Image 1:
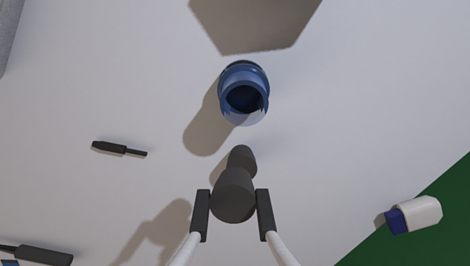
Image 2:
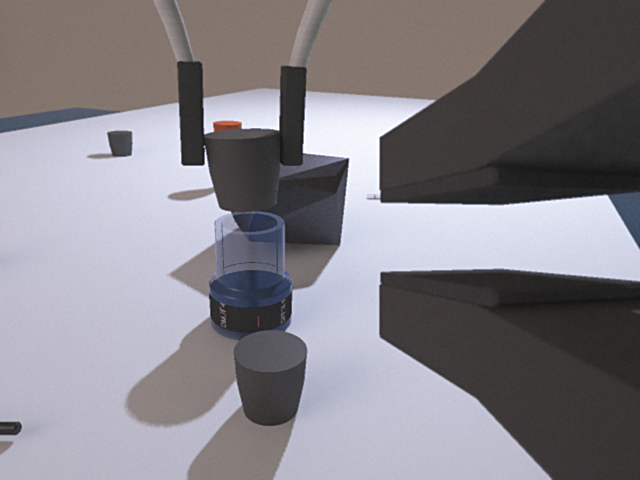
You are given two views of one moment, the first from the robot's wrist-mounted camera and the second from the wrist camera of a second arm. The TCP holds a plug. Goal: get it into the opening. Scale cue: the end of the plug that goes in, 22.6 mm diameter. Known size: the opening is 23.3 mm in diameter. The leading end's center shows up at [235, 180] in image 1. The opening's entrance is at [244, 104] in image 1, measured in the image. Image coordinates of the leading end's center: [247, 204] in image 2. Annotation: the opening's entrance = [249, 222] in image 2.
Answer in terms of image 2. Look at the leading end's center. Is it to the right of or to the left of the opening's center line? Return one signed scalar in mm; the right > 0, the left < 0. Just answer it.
-0.6
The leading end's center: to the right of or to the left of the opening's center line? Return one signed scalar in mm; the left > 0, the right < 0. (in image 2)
0.6
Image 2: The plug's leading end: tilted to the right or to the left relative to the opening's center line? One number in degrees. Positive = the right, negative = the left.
3.4
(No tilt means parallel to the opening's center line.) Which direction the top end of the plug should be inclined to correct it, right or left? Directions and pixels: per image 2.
It should be inclined to the right.
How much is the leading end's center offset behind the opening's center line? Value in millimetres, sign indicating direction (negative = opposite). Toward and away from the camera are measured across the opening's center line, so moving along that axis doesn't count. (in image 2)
-39.9
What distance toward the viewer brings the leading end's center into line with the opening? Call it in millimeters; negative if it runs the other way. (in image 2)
-39.9
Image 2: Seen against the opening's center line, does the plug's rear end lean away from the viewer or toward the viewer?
away
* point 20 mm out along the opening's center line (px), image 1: [244, 116]
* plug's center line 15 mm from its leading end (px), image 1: [233, 195]
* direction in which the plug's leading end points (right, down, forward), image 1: [0.07, -0.38, 0.92]
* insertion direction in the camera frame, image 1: [0.01, -0.42, 0.91]
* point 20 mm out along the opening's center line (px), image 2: [248, 175]
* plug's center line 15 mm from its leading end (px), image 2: [244, 158]
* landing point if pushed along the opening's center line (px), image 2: [248, 261]
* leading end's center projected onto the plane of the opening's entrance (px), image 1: [235, 162]
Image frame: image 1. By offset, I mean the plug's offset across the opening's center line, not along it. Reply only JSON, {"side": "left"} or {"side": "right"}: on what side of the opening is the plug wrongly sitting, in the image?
{"side": "left"}
